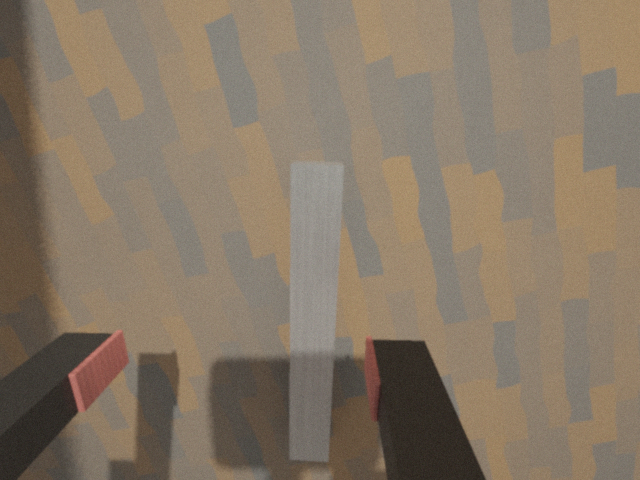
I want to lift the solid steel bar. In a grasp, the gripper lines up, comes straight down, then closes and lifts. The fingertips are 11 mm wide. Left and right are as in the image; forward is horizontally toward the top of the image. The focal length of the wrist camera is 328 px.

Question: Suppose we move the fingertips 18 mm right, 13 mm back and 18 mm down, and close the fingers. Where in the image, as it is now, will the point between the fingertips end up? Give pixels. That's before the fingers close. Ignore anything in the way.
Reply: [313, 348]

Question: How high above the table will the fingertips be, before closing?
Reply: 18 mm

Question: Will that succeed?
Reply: No.
